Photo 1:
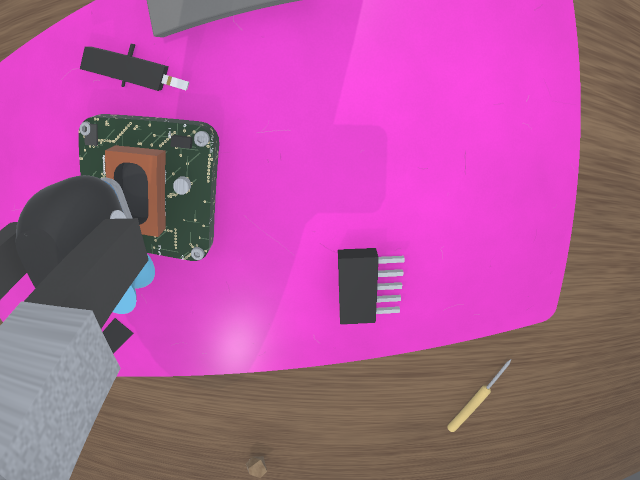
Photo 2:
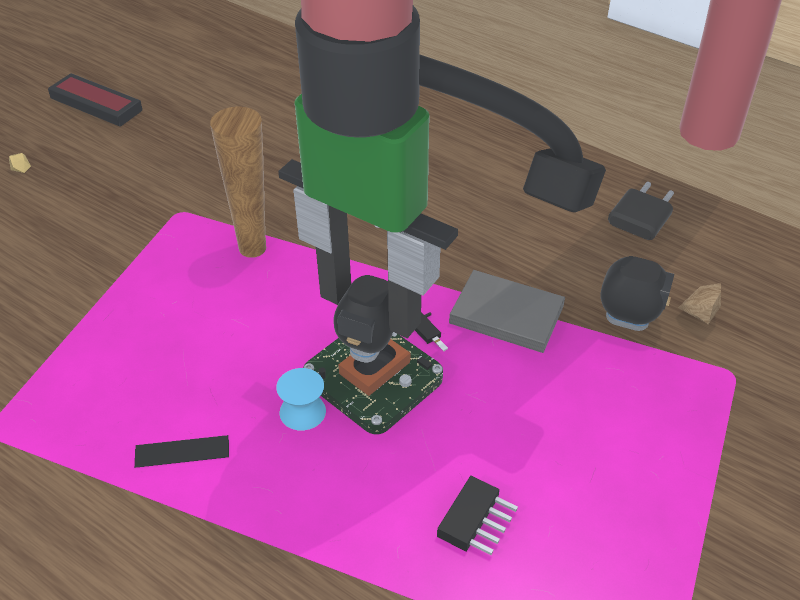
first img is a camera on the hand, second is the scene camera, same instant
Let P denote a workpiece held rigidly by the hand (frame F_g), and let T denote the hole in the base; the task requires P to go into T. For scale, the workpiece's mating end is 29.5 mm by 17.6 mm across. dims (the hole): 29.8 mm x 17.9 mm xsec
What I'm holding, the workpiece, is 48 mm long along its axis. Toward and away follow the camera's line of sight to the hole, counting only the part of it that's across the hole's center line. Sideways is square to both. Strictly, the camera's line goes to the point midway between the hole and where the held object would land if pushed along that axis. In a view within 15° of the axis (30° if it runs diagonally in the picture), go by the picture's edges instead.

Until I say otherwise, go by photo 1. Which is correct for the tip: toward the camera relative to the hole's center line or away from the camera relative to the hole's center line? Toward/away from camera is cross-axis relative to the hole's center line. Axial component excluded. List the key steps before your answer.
Photo 1: tip at (112,210), hole at (130,194)
Photo 2: tip at (368,345), hole at (374,358)
Let g be the gap along the axis, d the offset away from photo 1's camera, and s the offset downward in photo 1
s ≈ 0.3 mm
In photo 1 it looks 10.3 mm out along the axis: 0.59 g + 0.81 d = 10.3
In photo 2 it looks -3.8 mm across the axis (right is positive): -1.0 d - 0.09 s = -3.8
Solving: g = 12.3 mm, d = 3.8 mm
Answer: Away
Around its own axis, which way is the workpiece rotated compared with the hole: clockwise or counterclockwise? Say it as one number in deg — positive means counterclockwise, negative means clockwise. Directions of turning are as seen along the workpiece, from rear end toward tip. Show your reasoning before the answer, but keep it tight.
Across its tip, its midline runs from (101,179) to (124,239)
Matched to the hole, that would run from (111,178) to (115,239)
So it's rolled about 21° counterclockwise
Answer: 21
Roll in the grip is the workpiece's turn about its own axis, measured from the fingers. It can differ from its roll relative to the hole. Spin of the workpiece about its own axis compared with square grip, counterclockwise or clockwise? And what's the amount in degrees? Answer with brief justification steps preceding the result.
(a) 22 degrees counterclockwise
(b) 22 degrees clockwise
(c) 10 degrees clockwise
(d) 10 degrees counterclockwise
Across its tip, its midline runs from (101,179) to (124,239)
Square in the fingers, that would run from (106,178) to (119,239)
So it's rolled about 10° counterclockwise
Answer: d
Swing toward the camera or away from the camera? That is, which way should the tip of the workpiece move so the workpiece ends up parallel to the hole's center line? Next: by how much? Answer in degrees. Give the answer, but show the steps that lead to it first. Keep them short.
Tip at (112,210)
30 mm back along its center line: (73,241)
If it were straight, that would be at (73,243)
The difference has a component of 1.0 px toward the camera
At about 1.8 px/mm, that's 1.0 / 1.8 = 0.6 mm
Its rear end leans asin(0.6 / 30) = 1° that way, so its tip points away from the camera
Answer: Toward, 1 degree
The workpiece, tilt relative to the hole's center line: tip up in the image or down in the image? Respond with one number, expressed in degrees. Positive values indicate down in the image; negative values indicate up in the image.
1
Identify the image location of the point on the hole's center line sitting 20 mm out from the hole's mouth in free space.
(108,212)
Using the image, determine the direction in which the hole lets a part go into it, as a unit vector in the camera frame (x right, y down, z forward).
[0.01, -0.47, 0.88]
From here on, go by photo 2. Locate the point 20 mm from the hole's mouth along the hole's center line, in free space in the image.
(374,337)
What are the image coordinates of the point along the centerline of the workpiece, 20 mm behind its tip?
(368,323)
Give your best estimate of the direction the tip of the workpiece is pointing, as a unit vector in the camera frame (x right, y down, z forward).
[-0.03, 0.71, 0.70]
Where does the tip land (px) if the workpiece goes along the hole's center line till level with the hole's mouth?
(368,358)
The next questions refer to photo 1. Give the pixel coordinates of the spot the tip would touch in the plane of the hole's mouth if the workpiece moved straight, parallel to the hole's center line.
(126,199)
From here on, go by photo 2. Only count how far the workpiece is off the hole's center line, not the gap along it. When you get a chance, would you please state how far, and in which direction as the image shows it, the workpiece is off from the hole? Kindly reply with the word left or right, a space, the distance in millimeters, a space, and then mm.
left 3.8 mm
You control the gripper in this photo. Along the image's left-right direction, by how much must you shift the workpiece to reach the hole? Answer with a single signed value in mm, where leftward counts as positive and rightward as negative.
-3.8 mm
